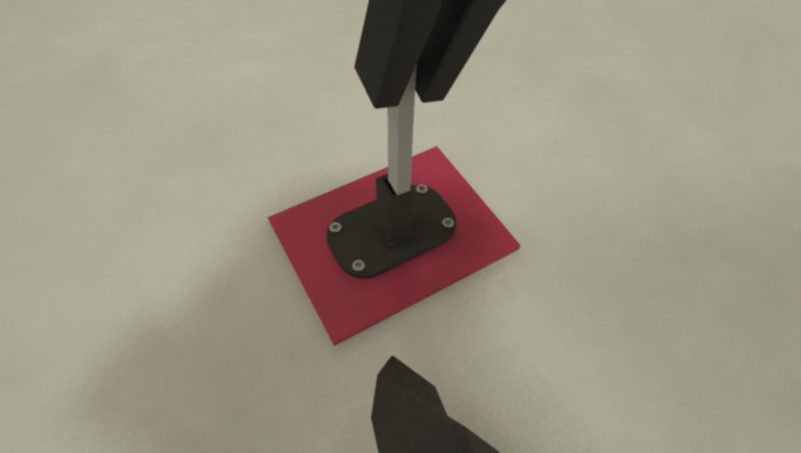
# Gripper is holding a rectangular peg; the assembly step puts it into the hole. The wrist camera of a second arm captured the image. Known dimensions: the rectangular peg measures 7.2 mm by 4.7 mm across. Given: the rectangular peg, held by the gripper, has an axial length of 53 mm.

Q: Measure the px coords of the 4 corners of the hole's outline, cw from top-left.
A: (382, 179), (395, 174), (406, 188), (393, 194)

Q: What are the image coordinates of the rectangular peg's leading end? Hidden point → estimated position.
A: (399, 184)

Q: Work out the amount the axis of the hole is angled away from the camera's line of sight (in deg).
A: 39.8°

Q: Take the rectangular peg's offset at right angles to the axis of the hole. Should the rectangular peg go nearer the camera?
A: No

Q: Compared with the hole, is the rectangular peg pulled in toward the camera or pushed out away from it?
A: Pulled in

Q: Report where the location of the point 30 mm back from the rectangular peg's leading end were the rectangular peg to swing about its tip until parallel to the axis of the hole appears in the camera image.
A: (399, 116)

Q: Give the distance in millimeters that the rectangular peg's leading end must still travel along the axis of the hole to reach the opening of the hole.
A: 2.6 mm

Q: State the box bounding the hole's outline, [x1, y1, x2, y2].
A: [382, 174, 406, 194]

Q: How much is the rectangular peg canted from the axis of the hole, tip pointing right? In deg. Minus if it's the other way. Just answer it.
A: -0.3

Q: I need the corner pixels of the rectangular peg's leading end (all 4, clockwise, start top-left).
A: (388, 179), (400, 175), (410, 190), (397, 195)

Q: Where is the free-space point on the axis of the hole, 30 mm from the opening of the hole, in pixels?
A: (394, 117)

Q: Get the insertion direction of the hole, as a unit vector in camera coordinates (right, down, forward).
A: [-0.01, 0.57, 0.82]

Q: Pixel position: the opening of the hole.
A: (394, 184)

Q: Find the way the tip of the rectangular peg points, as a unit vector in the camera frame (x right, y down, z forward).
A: [-0.01, 0.56, 0.83]

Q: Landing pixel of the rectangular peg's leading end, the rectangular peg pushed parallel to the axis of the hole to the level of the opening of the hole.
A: (399, 190)

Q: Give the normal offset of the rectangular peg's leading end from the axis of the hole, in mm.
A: 3.0 mm
